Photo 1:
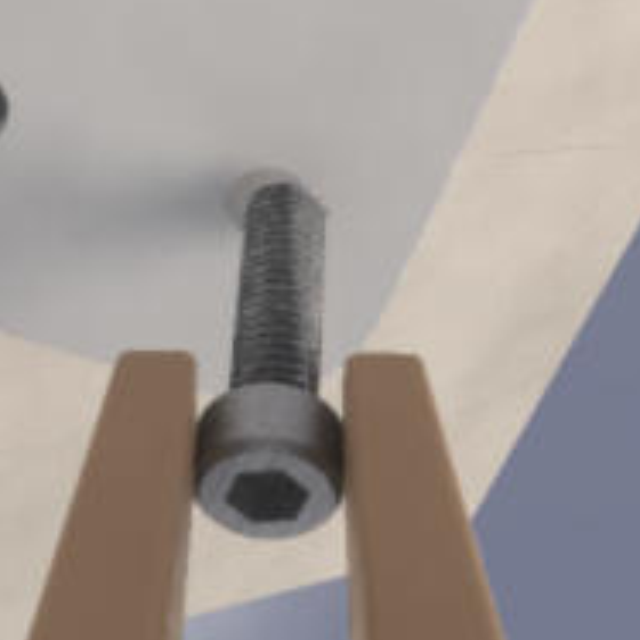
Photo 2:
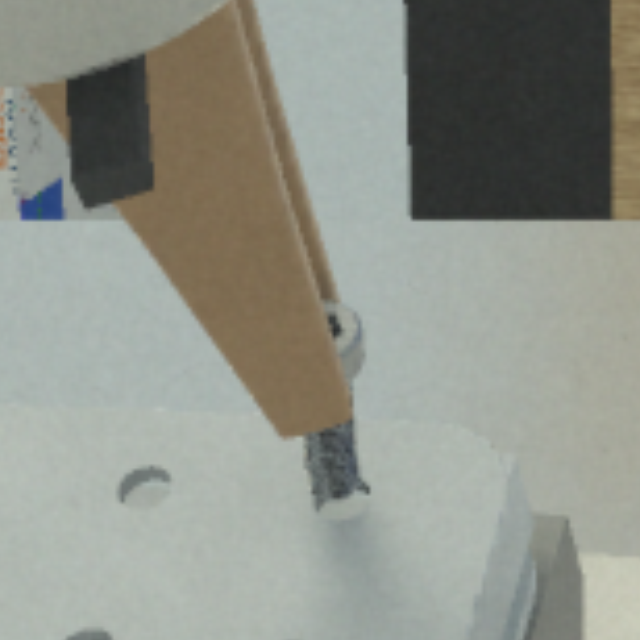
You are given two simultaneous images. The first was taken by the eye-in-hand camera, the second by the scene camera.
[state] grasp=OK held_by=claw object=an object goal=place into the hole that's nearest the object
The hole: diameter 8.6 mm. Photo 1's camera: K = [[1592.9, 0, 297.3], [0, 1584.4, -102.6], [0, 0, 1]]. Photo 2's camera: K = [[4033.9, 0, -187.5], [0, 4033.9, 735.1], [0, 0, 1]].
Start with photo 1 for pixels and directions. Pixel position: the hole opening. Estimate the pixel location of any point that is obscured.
(269, 204)

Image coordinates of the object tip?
(286, 209)

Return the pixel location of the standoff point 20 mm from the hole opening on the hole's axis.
(263, 332)

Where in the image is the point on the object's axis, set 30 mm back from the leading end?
(269, 458)

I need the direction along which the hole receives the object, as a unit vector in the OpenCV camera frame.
[0.01, -0.39, 0.92]

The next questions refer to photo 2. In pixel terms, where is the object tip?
(334, 482)

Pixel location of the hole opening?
(342, 498)

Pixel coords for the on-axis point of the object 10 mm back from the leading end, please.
(329, 438)

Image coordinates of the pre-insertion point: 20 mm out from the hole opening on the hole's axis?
(312, 410)

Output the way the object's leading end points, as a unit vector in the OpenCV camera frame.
[0.17, 0.60, 0.79]

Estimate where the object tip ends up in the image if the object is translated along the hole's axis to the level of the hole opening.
(336, 490)

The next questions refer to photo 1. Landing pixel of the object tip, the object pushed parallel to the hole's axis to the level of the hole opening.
(286, 198)

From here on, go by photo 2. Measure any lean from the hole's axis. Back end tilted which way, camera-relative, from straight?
Toward the camera.

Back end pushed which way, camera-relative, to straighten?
Away from the camera.

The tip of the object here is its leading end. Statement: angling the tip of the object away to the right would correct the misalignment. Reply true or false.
true

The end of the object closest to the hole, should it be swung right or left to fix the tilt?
It should be swung right.

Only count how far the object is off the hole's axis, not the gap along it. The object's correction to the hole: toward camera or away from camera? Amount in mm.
Toward camera, 1.8 mm.

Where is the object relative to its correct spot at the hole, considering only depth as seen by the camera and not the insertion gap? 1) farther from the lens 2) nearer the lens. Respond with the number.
1

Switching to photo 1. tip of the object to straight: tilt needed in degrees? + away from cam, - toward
+9°

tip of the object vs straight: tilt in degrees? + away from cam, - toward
-9°
